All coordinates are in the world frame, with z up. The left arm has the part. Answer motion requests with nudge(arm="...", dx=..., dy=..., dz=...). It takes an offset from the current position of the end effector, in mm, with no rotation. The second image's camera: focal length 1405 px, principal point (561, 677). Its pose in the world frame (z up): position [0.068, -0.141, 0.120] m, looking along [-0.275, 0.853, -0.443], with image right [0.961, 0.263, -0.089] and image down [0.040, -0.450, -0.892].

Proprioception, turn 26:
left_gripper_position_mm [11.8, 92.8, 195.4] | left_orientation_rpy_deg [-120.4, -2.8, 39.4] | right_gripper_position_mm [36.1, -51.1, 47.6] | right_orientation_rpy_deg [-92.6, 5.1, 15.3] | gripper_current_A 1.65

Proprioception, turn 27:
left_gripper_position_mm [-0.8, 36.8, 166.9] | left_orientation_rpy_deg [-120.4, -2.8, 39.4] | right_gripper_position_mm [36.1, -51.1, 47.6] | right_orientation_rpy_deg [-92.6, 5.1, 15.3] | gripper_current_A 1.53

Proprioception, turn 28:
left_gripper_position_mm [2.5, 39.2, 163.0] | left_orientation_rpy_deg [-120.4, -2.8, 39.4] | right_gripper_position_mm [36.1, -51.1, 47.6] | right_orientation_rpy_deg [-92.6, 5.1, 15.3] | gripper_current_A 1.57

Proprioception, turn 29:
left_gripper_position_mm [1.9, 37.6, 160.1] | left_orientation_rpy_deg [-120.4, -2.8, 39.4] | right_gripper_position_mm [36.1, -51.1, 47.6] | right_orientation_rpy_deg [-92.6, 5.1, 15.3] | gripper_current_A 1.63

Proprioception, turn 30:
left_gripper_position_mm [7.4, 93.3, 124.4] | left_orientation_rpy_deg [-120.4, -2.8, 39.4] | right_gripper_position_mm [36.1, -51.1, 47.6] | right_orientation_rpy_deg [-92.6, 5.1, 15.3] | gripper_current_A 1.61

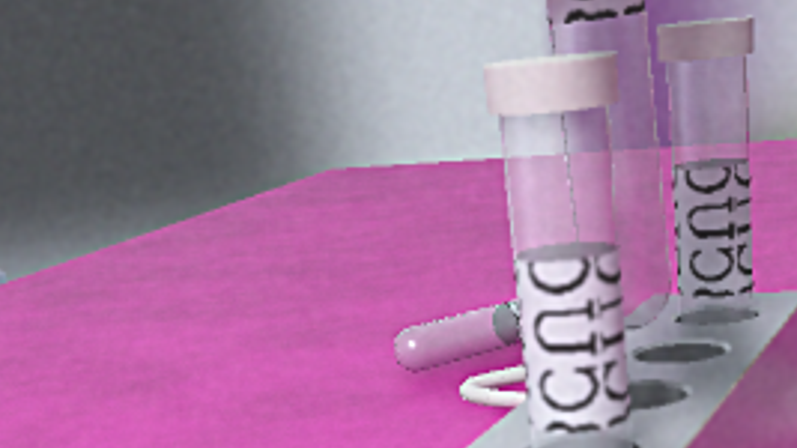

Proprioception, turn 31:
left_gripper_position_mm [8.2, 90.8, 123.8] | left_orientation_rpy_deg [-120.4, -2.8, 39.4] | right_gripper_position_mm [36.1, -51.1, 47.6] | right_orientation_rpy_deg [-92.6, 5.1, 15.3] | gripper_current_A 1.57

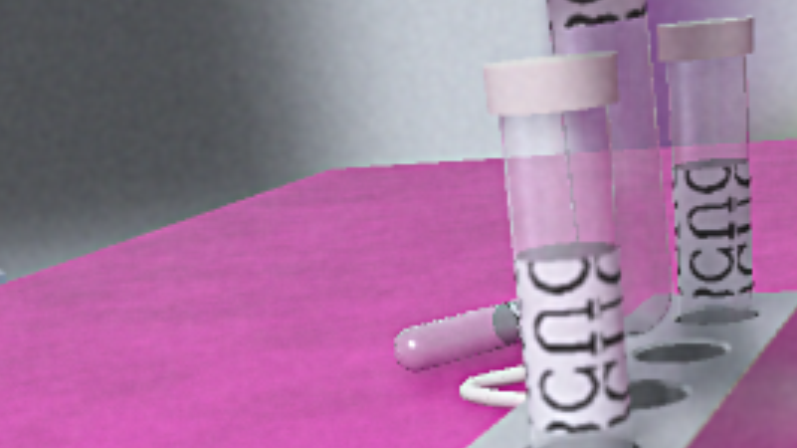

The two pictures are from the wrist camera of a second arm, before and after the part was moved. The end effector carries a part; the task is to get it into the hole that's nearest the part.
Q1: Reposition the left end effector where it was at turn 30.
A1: nudge(arm="left", dx=-0.8, dy=2.5, dz=0.6)
